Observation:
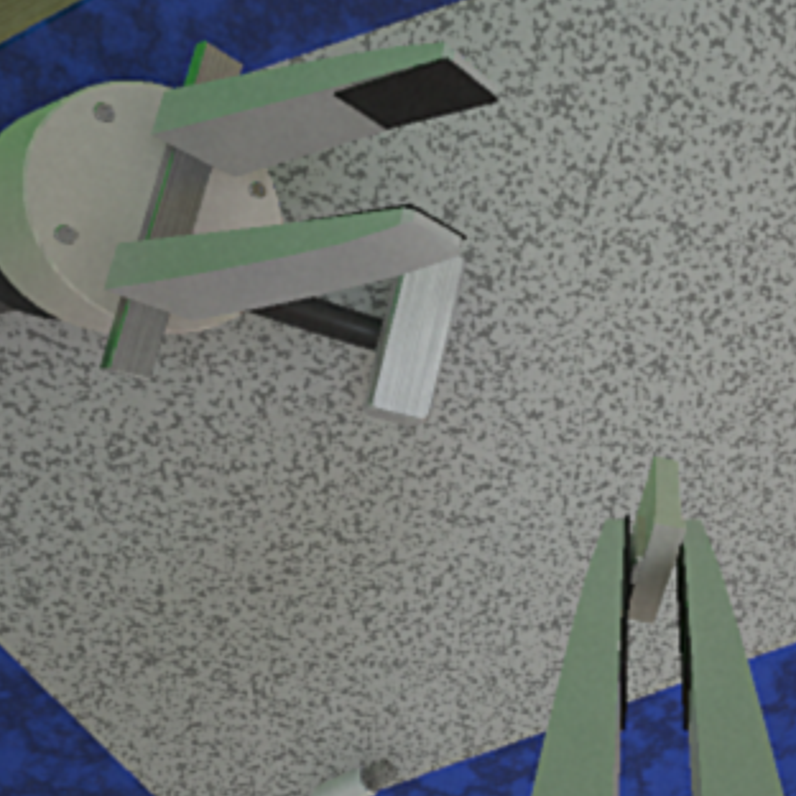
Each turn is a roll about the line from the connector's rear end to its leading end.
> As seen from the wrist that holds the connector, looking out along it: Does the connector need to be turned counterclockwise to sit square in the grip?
Yes
